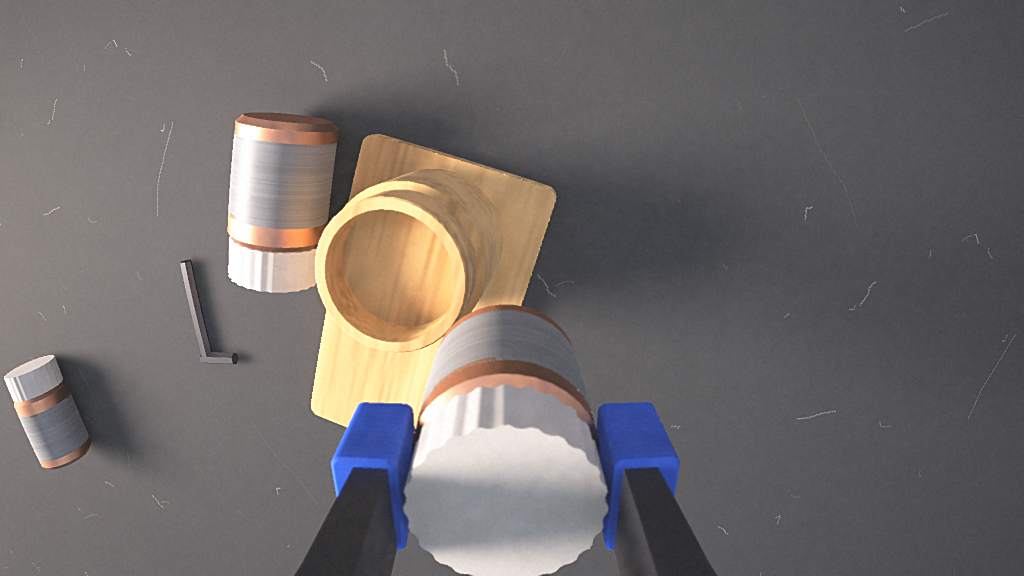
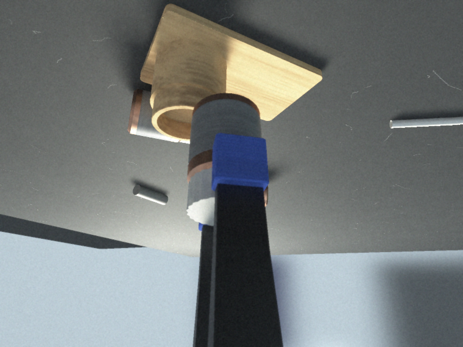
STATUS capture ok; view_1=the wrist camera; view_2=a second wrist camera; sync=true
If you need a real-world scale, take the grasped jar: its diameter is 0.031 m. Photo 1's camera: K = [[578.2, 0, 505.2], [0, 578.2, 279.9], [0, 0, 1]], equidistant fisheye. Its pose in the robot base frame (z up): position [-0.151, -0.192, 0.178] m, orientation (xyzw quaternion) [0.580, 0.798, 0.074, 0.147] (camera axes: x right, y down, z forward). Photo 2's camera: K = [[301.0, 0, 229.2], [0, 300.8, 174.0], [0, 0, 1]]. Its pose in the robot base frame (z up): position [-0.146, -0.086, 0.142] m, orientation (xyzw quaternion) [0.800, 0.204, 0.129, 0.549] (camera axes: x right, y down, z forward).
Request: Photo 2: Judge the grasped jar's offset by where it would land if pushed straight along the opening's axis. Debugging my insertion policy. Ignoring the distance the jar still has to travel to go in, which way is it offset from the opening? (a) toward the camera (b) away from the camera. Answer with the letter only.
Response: a

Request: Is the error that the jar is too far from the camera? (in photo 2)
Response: No

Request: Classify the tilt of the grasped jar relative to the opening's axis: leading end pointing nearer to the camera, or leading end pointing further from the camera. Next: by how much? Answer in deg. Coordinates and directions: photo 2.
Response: Further, 9 deg

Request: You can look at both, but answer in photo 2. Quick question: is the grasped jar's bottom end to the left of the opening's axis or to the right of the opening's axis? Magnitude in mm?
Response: Right, 19.2 mm

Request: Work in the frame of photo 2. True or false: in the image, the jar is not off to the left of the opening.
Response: True
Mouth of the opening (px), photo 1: (387, 278)
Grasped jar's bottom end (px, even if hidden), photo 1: (505, 368)
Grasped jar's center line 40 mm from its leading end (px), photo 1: (505, 476)
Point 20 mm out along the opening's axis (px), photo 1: (353, 306)
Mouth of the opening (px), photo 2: (186, 125)
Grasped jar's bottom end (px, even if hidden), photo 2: (226, 114)
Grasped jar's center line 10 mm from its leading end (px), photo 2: (226, 131)
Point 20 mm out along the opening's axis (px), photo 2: (184, 158)
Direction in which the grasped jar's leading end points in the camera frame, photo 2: [0.00, -0.87, 0.50]
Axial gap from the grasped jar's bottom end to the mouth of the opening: 8.7 mm
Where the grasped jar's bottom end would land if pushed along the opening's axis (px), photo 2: (226, 98)
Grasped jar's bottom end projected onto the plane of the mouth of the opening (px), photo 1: (511, 352)

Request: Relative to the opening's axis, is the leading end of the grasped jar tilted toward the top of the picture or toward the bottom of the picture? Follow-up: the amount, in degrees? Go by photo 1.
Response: Down, 1 deg
